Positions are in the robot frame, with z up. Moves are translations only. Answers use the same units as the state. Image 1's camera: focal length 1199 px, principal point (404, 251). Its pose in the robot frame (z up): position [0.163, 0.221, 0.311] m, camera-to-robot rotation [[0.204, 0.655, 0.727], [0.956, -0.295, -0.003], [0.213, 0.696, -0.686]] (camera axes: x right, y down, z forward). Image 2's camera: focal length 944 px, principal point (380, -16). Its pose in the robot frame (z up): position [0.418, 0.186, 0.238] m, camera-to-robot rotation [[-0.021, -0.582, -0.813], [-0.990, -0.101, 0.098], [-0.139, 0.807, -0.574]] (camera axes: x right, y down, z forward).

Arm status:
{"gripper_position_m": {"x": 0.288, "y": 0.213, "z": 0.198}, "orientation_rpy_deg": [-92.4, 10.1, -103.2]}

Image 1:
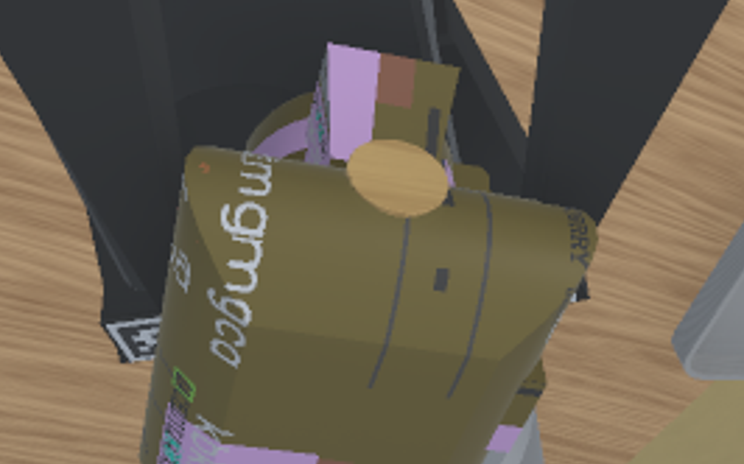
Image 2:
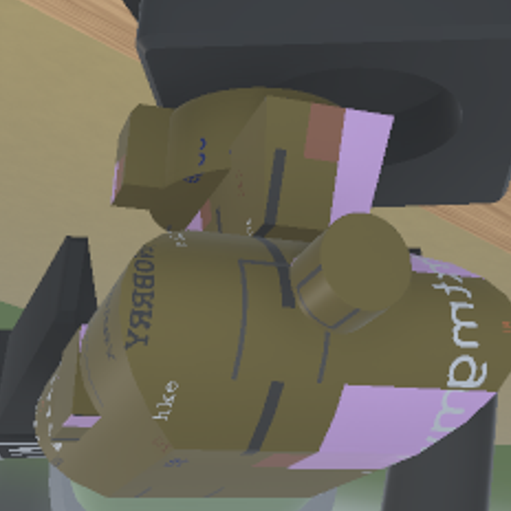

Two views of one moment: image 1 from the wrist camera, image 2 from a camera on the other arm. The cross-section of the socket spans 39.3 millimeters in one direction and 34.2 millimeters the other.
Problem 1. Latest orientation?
[-92.4, 10.1, -103.2]
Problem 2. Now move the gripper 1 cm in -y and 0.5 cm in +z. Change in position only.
{"x": 0.000, "y": -0.010, "z": 0.005}
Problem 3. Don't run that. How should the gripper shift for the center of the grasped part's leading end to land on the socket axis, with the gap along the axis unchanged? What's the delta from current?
{"x": -0.001, "y": -0.015, "z": -0.003}
